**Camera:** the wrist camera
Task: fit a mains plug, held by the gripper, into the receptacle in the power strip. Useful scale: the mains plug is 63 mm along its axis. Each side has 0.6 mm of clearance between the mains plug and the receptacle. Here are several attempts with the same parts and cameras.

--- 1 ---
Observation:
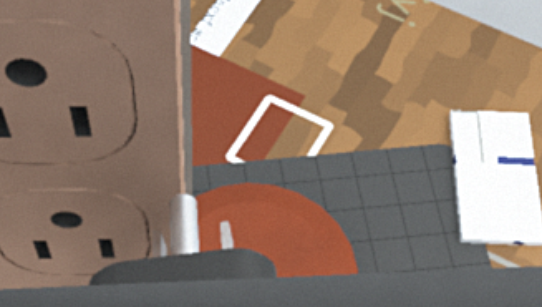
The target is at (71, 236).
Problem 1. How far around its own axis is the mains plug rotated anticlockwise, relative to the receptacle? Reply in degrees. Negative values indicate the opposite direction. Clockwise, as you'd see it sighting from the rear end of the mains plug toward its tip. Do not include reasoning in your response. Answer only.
9
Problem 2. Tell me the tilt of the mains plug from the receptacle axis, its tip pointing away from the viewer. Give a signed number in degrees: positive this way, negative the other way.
3
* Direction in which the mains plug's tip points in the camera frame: [-0.05, -0.90, 0.43]
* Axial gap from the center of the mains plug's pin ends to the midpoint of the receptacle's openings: 2.5 mm

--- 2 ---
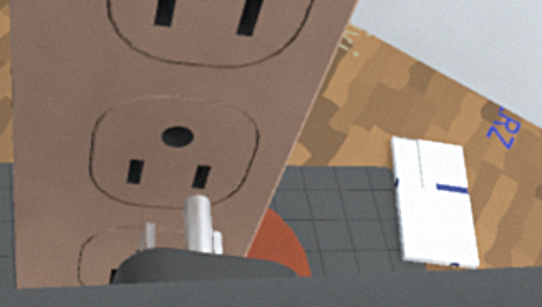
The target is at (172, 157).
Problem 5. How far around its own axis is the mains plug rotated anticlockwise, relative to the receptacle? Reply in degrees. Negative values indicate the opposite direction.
-6
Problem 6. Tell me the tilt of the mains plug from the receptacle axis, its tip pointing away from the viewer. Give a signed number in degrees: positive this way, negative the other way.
1
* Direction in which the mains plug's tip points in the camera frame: [-0.06, -0.90, 0.44]
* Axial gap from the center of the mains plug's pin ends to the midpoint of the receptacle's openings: 11.9 mm

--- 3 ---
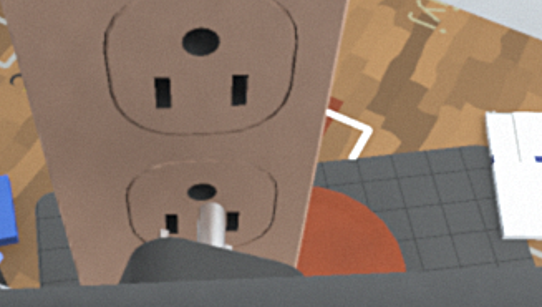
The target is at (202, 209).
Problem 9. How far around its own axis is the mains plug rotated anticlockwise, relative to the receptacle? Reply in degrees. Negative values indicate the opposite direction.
-20
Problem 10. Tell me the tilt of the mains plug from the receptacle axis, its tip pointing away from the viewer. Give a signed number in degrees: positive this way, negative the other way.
9
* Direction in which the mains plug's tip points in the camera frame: [0.01, -0.84, 0.55]
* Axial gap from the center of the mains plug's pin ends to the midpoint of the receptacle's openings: 11.3 mm

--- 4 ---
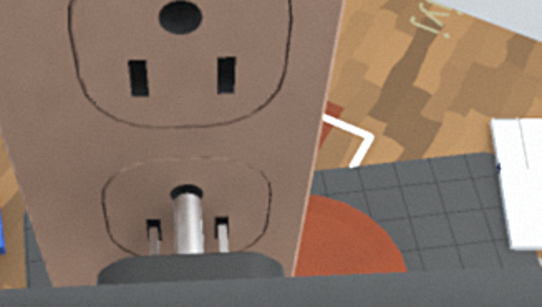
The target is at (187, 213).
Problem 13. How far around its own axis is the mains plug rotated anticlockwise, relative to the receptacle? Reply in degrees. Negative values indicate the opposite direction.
0
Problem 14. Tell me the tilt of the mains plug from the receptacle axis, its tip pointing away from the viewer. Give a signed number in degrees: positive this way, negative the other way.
0
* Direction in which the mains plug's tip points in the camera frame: [-0.05, -0.90, 0.43]
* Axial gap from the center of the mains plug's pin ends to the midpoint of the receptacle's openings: 1.2 mm

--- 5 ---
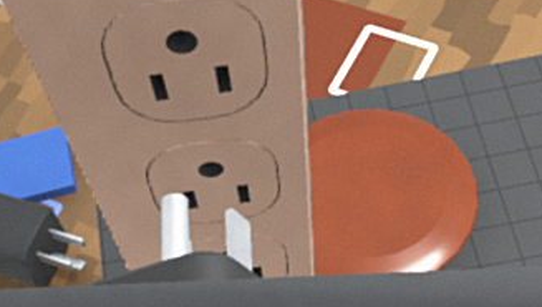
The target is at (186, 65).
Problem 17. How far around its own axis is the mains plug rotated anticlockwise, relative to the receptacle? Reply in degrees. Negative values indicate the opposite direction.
23
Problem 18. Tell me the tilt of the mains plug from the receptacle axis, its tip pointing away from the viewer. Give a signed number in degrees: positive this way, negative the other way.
-3
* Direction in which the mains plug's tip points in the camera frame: [-0.03, -0.93, 0.35]
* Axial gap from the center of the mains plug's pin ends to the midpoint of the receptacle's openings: 30.6 mm

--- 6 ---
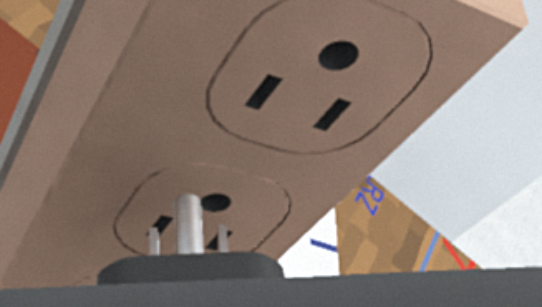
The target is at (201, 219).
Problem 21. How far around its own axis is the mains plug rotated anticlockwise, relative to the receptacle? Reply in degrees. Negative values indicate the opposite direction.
26
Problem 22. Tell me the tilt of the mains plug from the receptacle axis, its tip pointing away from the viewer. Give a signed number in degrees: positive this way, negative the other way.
0
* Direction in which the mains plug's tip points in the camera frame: [-0.05, -0.90, 0.43]
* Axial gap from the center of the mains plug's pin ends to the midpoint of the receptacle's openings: 3.2 mm

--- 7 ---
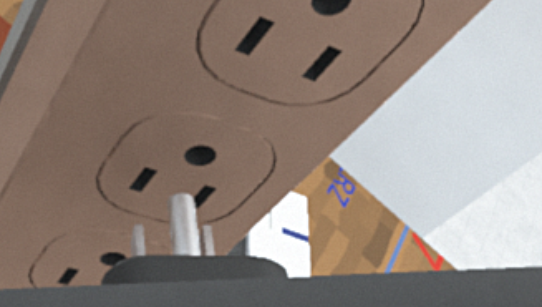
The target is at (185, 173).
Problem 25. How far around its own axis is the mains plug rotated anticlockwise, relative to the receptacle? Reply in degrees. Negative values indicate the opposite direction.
18
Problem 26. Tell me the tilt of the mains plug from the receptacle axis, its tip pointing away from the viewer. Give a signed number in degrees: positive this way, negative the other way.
-2
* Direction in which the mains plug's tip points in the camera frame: [-0.11, -0.91, 0.40]
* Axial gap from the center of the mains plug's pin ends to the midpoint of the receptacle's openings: 10.6 mm
